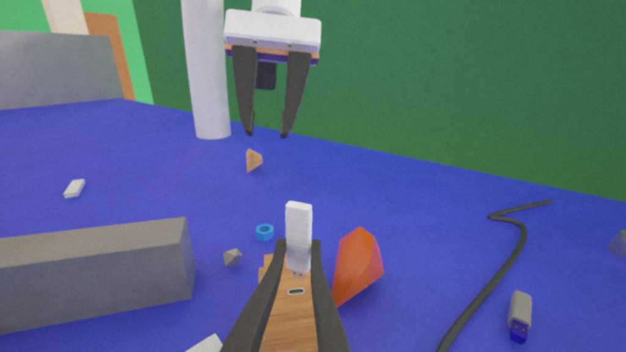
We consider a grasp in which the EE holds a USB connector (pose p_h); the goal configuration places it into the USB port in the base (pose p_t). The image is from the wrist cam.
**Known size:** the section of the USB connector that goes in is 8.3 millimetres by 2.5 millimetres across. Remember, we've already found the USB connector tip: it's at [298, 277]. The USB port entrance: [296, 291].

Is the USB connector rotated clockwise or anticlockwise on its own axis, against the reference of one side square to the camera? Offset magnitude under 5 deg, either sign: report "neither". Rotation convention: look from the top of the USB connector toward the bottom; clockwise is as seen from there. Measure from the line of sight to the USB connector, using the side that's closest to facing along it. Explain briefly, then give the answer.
Across its bottom, its midline runs from [292, 275] to [305, 278]
Square to the camera, that would run from [291, 277] to [305, 276]
So it's rolled about 22° clockwise
Answer: Clockwise
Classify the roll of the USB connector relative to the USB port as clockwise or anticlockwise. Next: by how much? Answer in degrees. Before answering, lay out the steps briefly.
Across its bottom, its midline runs from [292, 275] to [305, 278]
Matched to the USB port, that would run from [291, 277] to [305, 276]
So it's rolled about 29° clockwise
Answer: Clockwise, 29 deg
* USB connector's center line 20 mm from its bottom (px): [298, 249]
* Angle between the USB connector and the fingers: 90 deg
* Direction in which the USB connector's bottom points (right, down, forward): [-0.02, 0.91, 0.41]
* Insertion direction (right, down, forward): [-0.02, 0.91, 0.41]
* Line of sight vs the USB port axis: 43 deg
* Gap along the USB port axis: 11.4 mm
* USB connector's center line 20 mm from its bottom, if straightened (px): [298, 249]
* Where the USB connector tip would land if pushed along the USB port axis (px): [298, 291]
